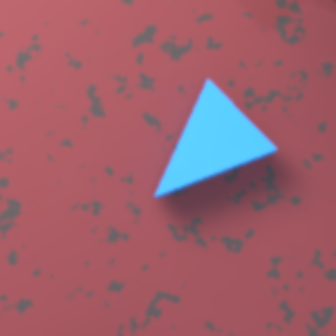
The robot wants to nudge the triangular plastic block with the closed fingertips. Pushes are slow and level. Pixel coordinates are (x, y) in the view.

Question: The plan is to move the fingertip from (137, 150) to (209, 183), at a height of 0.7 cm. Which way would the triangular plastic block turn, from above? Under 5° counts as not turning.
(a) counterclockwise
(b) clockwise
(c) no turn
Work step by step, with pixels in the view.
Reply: In the view, it goes mostly right.
The center of mass is at (213, 142).
The push's line passes below the center of mass.
Pushing right, below the center of mass, turns it counterclockwise.
Answer: a
